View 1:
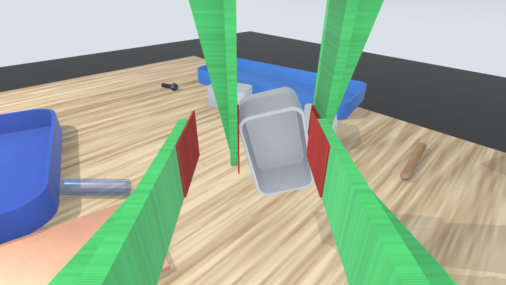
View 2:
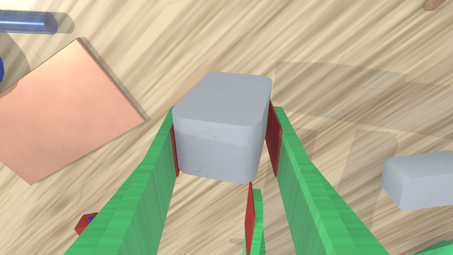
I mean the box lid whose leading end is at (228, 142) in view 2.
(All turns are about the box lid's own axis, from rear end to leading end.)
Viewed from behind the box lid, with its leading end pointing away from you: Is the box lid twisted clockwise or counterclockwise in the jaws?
clockwise

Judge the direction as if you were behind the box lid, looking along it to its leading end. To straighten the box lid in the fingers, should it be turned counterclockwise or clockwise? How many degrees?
counterclockwise, 14.4°
